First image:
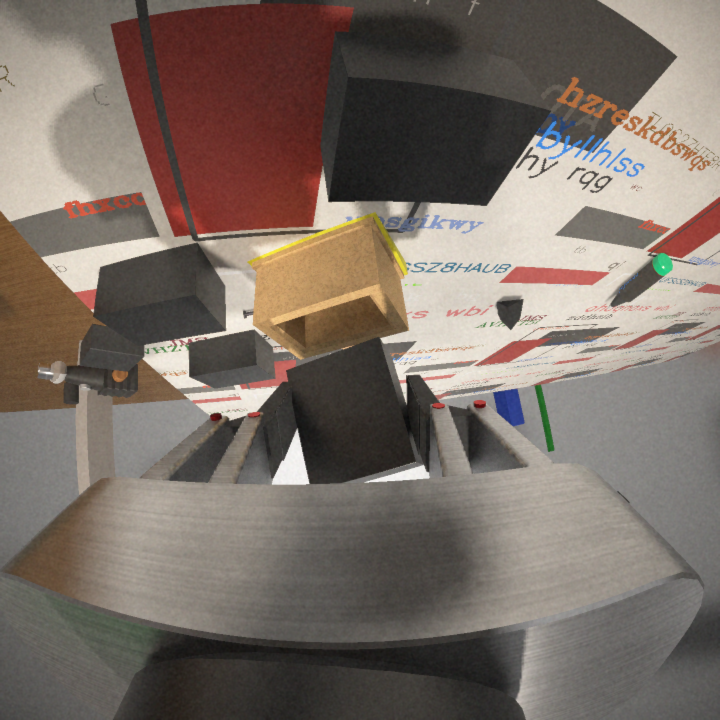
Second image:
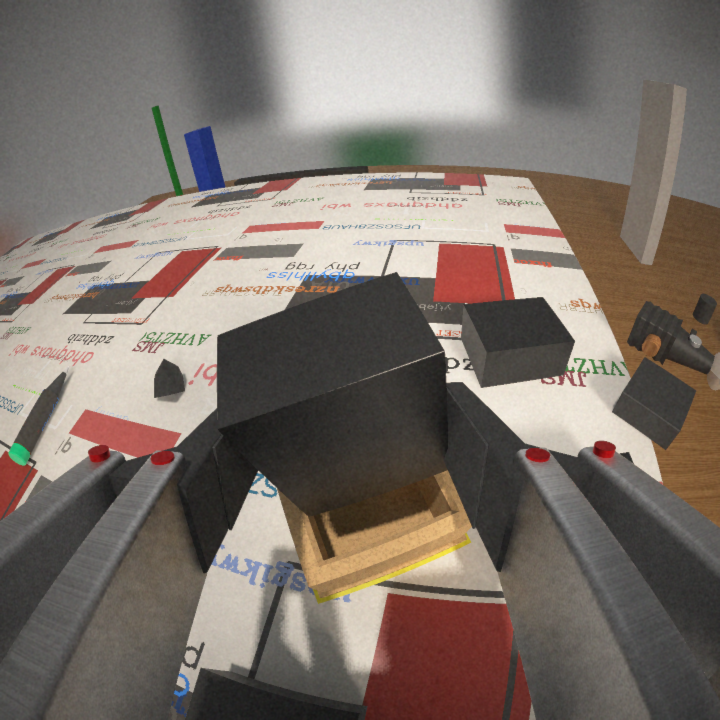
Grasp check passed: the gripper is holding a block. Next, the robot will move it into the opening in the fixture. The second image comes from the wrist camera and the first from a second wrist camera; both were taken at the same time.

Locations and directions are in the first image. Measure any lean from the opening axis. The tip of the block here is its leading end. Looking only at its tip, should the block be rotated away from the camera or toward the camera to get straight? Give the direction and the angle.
Away from the camera, 2°
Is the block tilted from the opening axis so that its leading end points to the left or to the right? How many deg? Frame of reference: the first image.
Left, 9°
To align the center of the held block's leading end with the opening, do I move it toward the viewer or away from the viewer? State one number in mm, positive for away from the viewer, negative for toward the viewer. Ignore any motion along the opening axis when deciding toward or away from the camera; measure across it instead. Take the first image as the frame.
-9.5
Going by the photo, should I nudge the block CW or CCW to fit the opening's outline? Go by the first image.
Nudge it 5° CCW.
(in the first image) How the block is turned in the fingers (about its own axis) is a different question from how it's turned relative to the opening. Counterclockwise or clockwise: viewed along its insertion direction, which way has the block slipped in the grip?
It has slipped counterclockwise in the grip.
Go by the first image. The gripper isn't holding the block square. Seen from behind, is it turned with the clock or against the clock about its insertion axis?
It's turned against the clock.
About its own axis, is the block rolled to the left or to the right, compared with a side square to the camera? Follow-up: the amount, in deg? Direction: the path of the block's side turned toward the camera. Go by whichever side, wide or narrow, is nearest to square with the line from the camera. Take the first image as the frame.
Left, 14°
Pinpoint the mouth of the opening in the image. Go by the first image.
[333, 327]
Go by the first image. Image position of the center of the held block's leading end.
[340, 363]
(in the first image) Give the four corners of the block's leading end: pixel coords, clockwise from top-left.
[285, 370], [379, 336], [391, 356], [309, 385]
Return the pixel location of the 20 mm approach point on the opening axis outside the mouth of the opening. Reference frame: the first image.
[336, 364]
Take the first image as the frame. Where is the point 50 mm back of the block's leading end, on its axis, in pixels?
[366, 461]
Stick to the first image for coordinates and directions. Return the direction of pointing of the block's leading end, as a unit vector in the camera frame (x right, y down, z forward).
[-0.24, -0.89, 0.38]
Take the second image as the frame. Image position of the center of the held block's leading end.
[366, 458]
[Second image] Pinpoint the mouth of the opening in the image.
[373, 498]
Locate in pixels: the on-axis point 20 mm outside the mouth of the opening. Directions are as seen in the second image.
[372, 479]
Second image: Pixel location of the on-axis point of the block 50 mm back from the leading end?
[324, 364]
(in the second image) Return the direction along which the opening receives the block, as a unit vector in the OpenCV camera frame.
[0.04, 0.62, 0.79]
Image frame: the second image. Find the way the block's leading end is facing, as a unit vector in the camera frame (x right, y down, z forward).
[0.20, 0.64, 0.74]
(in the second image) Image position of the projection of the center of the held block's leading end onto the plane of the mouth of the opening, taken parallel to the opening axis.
[367, 473]
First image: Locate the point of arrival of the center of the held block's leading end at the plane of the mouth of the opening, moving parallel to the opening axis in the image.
[339, 336]
